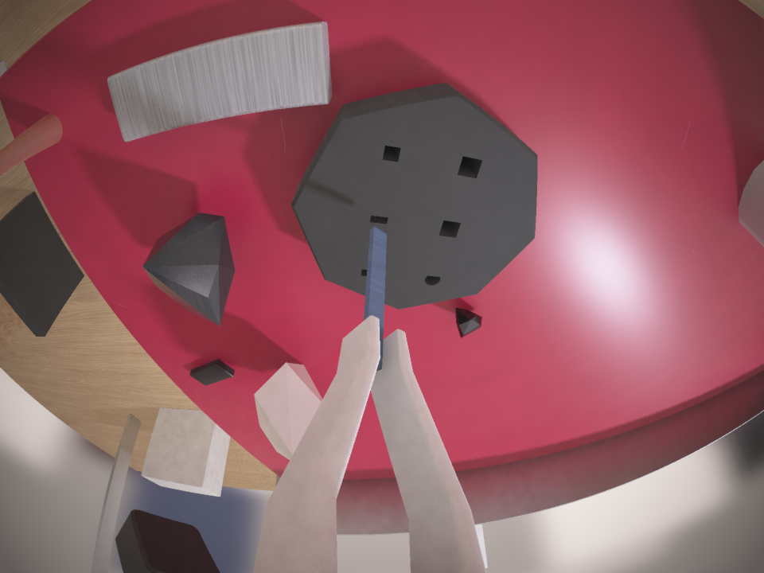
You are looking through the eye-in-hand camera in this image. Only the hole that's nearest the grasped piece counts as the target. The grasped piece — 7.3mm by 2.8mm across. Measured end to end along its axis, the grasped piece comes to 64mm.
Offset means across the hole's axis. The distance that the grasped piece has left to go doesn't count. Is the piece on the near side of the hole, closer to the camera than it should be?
Yes
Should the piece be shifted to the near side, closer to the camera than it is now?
No
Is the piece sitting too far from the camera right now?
No
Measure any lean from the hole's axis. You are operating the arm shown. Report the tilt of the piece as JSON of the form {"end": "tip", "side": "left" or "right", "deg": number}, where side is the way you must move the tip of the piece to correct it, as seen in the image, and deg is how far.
{"end": "tip", "side": "left", "deg": 4}
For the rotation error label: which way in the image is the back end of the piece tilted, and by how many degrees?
Left, 4°
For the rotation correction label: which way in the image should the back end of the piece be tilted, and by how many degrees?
Right, 4°
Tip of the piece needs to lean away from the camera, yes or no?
Yes
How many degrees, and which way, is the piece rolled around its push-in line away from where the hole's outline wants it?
31° clockwise.
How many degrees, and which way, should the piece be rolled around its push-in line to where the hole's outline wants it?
31° counterclockwise.
